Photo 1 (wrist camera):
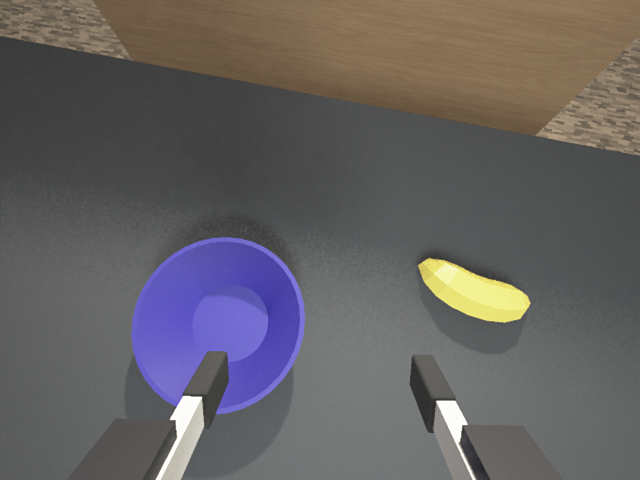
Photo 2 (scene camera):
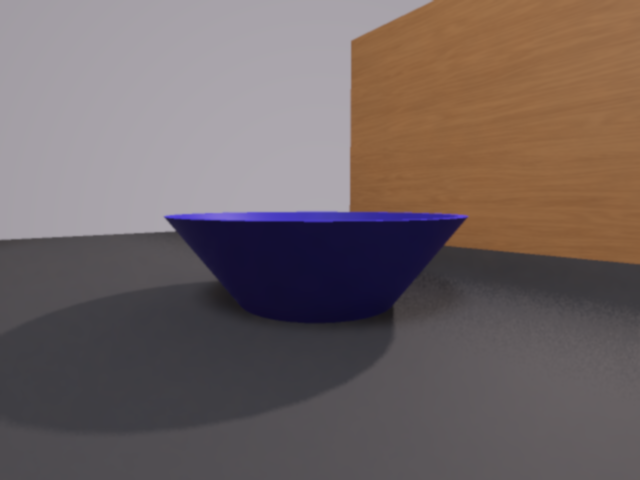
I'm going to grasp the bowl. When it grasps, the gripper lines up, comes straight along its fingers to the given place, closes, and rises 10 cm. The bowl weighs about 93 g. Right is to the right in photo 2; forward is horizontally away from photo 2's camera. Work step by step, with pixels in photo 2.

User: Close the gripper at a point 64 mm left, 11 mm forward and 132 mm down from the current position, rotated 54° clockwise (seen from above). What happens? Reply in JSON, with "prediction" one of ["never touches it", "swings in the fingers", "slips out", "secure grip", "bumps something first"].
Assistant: Open fingertips: [217, 260] and [269, 233]
Their height above the table: 32 mm
Way in: clear.
The fingers overlap it by 11 mm from their tips.
Width at the pads: 15 mm
Once gripped, the pads press on it about 25° from head-on.
Weight: about 93 g
Center of mass: [316, 262]
That's more twist than the pads can resist.
Answer: {"prediction": "swings in the fingers"}
